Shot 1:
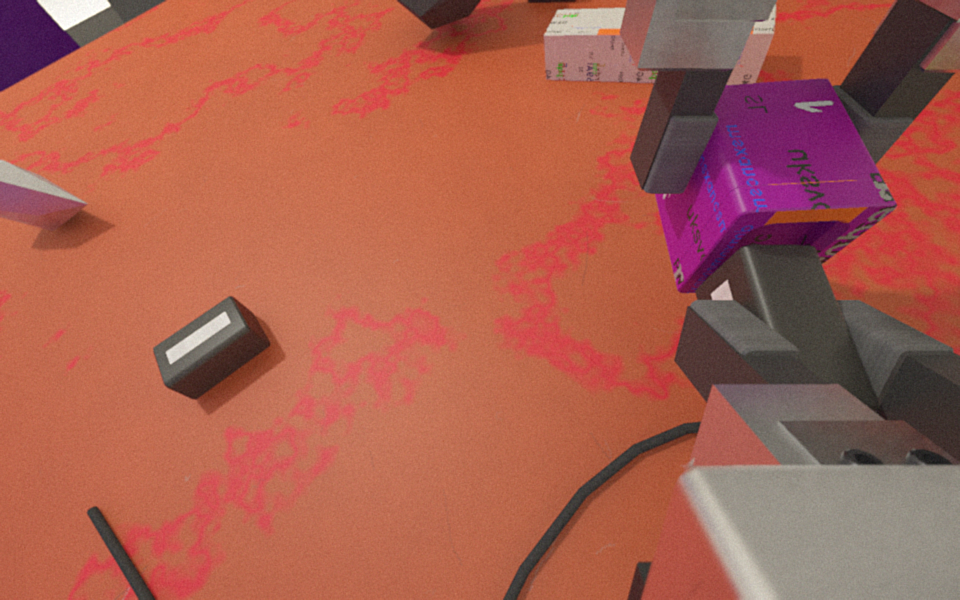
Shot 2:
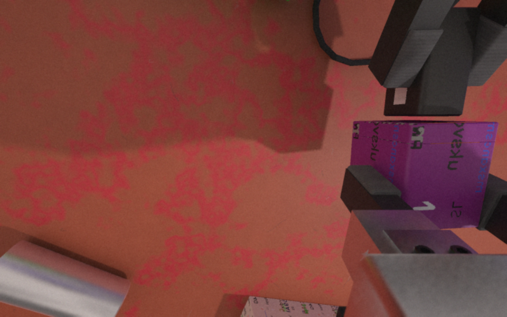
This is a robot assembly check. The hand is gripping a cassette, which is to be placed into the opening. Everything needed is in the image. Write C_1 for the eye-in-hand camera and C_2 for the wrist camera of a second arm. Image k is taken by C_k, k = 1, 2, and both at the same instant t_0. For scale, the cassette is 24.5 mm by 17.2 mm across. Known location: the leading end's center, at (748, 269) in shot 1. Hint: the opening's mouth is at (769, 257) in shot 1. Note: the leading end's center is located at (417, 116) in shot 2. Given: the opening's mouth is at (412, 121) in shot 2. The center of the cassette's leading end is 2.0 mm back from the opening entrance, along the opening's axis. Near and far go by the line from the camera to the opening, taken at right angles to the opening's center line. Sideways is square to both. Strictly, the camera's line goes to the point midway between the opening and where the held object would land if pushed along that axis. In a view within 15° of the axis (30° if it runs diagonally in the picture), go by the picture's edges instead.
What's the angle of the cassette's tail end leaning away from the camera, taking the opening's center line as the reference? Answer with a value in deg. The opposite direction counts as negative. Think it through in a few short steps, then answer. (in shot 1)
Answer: If it were straight, the cassette would be seen about 66° from end-on
It's seen about 65° from end-on
Its tail end leans 66 - 65 = 1° towards the camera, so its leading end points away from the camera
=> -1
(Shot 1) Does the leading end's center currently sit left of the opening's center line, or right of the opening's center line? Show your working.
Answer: Leading end at (748, 269), opening at (769, 257)
Gap along the axis ≈ 2.0 mm
Pushed straight in, it lands at (746, 262)
Its miss has a component of 23.5 px left
Scale that way ≈ 4.87 px/mm
Offset = 23.5 / 4.87 = 4.8 mm
=> left
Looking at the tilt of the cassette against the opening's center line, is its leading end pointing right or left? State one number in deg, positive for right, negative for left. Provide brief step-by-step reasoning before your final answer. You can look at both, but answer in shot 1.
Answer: Leading end at (748, 269)
10 mm back along its center line: (760, 306)
If it were straight, that would be at (760, 306)
The difference has a component of 0.5 px left
At about 5.02 px/mm, that's 0.5 / 5.02 = 0.1 mm
Its tail end leans asin(0.1 / 10) = 1° that way, so its leading end points right
=> +1
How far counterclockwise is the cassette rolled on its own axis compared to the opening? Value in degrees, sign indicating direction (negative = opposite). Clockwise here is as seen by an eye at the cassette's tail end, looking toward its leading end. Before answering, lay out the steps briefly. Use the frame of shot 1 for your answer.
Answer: Across its leading end, its midline runs from (717, 269) to (780, 270)
Matched to the opening, that would run from (715, 270) to (781, 269)
So it's rolled about 5° clockwise
=> -5
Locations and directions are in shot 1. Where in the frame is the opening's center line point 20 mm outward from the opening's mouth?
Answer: (796, 333)
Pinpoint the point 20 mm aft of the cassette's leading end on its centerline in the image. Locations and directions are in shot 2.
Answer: (425, 66)
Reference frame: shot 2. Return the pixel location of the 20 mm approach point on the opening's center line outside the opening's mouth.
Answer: (418, 70)
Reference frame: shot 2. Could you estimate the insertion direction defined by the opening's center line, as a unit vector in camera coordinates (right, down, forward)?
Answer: [0.02, 0.98, 0.19]
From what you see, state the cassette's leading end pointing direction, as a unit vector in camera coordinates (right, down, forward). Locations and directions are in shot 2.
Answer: [0.00, 0.98, 0.19]
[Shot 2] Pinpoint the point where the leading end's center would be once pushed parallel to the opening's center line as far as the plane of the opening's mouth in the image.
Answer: (417, 121)
